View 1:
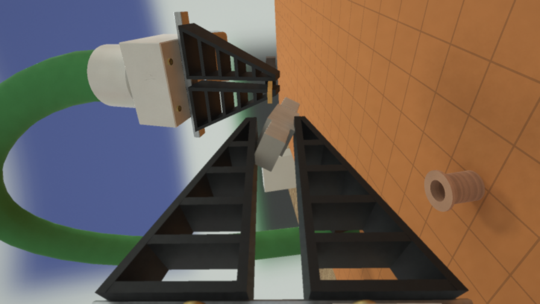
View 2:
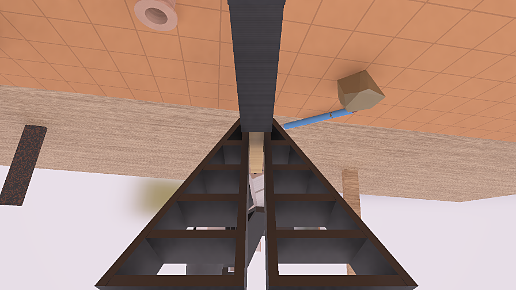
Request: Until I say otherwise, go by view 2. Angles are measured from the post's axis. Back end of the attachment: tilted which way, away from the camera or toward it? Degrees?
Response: Toward the camera, 10°
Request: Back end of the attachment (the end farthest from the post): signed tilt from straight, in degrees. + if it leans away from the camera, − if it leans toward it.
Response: -10°
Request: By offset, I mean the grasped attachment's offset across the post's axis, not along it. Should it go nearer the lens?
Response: Yes
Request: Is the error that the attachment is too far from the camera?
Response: Yes
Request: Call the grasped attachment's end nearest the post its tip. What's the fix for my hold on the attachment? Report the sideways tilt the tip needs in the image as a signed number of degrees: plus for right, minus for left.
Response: 5°
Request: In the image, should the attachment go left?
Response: Yes
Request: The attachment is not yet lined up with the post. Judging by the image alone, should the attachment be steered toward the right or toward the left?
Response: Toward the left
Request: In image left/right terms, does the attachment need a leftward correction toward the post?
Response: Yes
